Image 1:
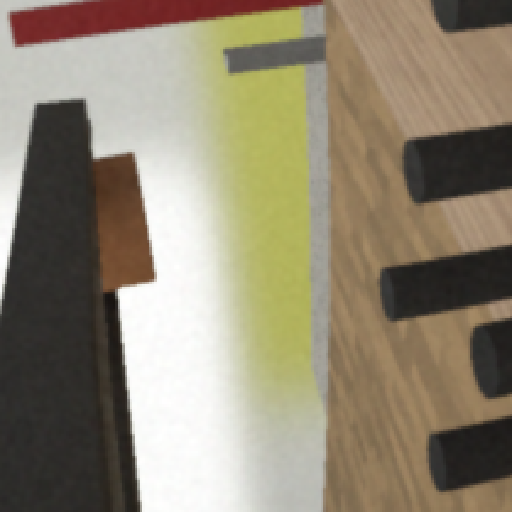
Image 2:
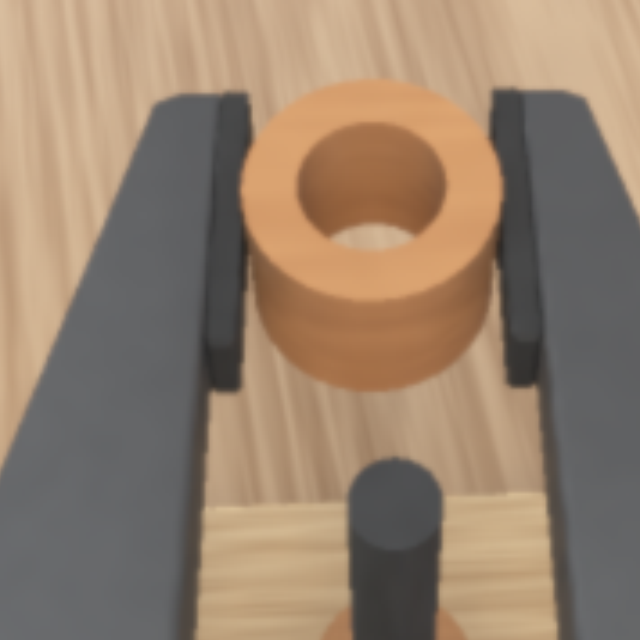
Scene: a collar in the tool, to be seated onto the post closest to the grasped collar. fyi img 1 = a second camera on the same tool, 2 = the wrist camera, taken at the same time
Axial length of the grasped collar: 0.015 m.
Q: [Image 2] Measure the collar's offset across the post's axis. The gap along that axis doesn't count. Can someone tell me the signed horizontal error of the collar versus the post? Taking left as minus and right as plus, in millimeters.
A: -2 mm
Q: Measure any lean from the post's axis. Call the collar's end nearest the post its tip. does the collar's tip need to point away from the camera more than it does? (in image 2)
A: no
